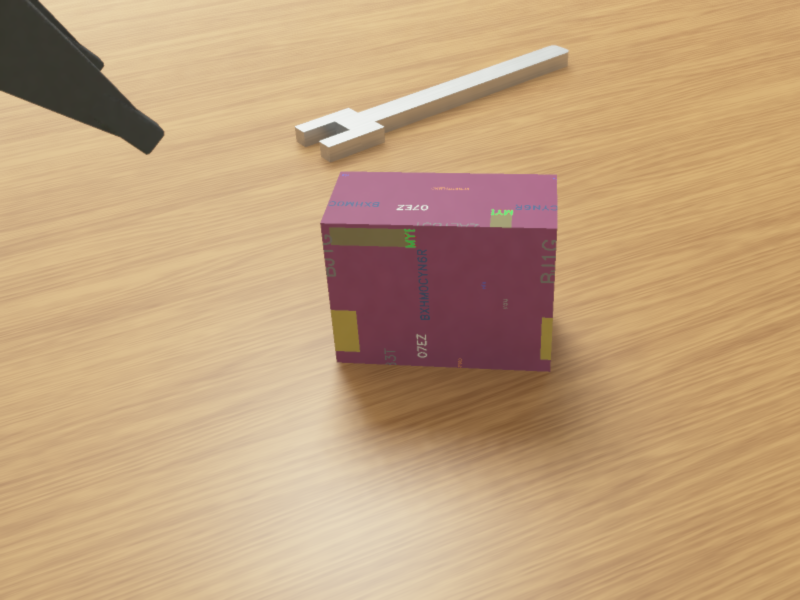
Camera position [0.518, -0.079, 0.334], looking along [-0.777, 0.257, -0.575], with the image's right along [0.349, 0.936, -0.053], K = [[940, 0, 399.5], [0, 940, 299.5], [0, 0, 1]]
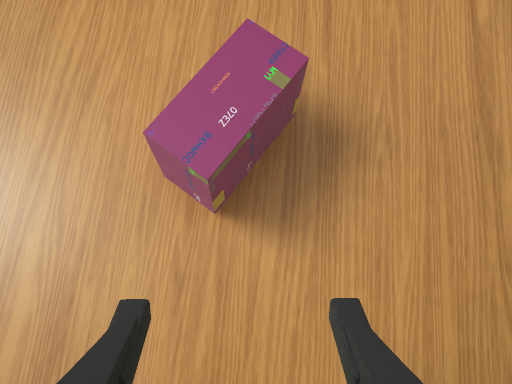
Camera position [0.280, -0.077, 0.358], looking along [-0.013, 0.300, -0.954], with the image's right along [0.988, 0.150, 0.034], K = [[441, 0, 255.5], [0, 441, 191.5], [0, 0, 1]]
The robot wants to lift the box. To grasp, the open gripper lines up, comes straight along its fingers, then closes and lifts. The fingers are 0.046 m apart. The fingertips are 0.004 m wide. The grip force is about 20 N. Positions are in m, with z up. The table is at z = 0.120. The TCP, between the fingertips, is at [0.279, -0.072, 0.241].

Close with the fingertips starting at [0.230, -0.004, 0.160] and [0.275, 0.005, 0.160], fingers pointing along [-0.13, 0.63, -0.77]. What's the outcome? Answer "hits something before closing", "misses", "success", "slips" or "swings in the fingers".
hits something before closing
